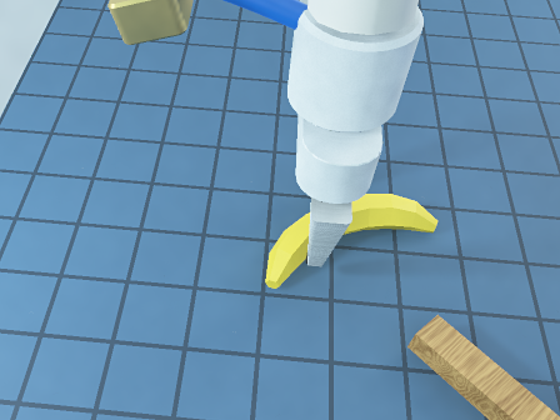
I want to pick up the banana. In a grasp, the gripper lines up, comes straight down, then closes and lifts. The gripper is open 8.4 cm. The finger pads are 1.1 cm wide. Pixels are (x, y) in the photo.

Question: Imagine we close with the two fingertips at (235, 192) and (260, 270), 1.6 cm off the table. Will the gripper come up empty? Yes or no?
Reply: Yes
